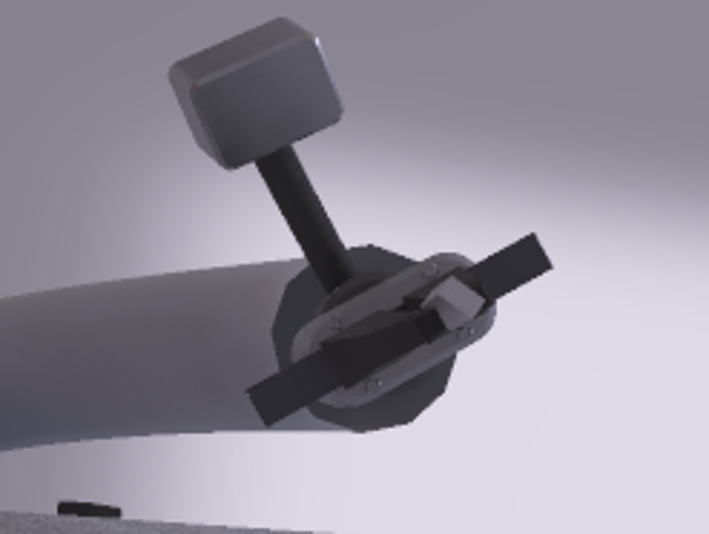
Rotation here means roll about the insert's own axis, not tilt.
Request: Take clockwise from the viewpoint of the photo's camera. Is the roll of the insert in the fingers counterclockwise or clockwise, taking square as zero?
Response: counterclockwise

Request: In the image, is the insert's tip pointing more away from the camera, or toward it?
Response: toward
